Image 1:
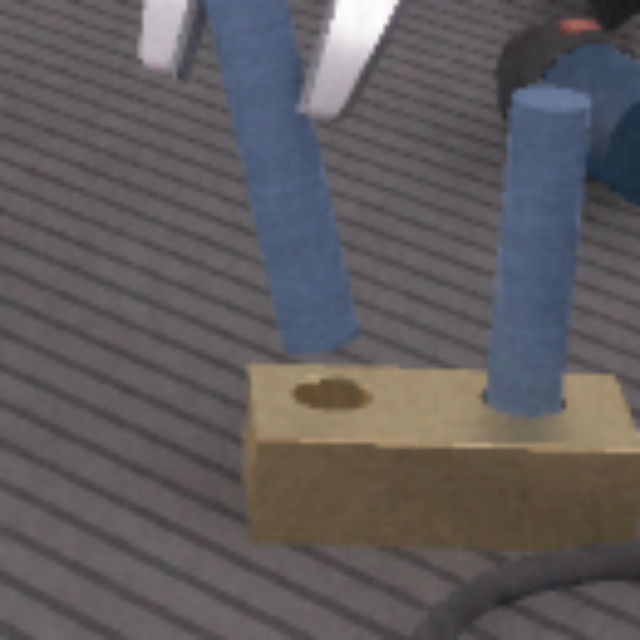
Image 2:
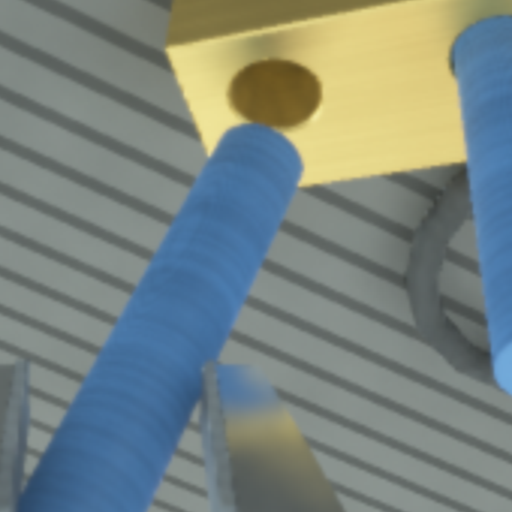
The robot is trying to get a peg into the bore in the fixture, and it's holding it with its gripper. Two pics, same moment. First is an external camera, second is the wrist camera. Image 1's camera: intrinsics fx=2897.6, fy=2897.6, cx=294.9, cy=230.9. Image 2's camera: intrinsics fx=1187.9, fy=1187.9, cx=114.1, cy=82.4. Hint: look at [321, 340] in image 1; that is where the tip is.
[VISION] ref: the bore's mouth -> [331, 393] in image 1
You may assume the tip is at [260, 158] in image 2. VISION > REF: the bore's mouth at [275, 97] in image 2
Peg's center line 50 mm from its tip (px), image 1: [258, 54]
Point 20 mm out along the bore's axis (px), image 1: [339, 283]
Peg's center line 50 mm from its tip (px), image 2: [121, 430]
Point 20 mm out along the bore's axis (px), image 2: [270, 190]
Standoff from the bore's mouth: 10.6 mm
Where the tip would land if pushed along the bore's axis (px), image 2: [263, 111]
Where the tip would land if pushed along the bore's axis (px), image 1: [317, 398]
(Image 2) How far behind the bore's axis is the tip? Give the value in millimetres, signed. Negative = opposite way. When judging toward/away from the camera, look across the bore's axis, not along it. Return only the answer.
3.0
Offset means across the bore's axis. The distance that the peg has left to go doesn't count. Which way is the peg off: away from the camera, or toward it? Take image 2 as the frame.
away
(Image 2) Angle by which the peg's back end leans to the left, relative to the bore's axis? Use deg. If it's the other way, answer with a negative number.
16
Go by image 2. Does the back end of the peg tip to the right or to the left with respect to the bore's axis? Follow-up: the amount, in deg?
Left, 16°
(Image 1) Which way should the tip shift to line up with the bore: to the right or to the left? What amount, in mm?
Right, 2.4 mm
